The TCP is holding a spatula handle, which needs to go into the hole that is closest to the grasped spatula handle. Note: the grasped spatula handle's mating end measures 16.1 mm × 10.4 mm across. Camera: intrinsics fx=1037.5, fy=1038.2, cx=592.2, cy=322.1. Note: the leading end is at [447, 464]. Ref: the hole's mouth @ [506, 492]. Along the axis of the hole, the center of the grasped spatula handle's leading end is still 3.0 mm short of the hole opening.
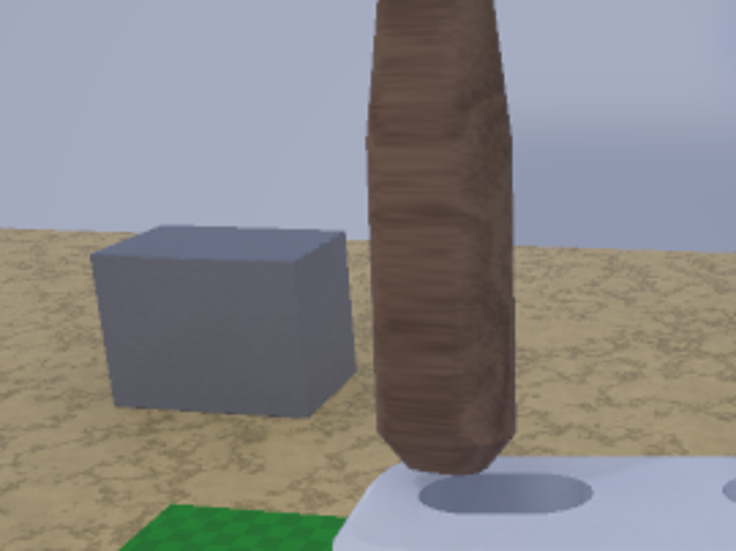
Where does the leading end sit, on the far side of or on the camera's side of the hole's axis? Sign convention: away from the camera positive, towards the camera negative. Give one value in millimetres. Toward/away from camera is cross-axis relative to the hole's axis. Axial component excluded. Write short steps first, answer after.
Leading end at [447, 464], hole at [506, 492]
Gap along the axis ≈ 3.0 mm
Pushed straight in, it lands at [447, 491]
Its miss has a component of 3.8 px away from the camera
Scale that way ≈ 2.94 px/mm
Offset = 3.8 / 2.94 = 1.3 mm
Final answer: +1.3
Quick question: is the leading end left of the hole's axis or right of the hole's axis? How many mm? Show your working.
Leading end at [447, 464], hole at [506, 492]
Gap along the axis ≈ 3.0 mm
Pushed straight in, it lands at [447, 491]
Its miss has a component of 58.4 px left
Scale that way ≈ 9.0 px/mm
Offset = 58.4 / 9.0 = 6.5 mm
Final answer: left, 6.5 mm
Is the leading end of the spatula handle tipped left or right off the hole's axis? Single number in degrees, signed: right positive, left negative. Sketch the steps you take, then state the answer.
Leading end at [447, 464]
30 mm back along its center line: [440, 194]
If it were straight, that would be at [440, 194]
The difference has a component of 0.0 px left
At about 9.47 px/mm, that's 0.0 / 9.47 = 0.0 mm
Its tail end leans asin(0.0 / 30) = 0° that way
Final answer: 0
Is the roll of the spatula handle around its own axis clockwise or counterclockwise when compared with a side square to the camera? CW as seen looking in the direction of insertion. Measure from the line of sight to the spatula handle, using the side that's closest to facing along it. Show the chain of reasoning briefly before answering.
Across its leading end, its midline runs from [409, 460] to [485, 469]
Square to the camera, that would run from [403, 466] to [490, 463]
So it's rolled about 30° clockwise
Final answer: clockwise
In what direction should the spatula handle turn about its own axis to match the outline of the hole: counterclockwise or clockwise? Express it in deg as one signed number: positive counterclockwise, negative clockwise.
+22
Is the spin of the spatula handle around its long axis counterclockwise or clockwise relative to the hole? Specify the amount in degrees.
clockwise, 22°
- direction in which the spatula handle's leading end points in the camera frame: [0.00, 0.99, 0.17]
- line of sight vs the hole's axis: 71°
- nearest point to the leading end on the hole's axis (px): [505, 466]
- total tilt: 0°
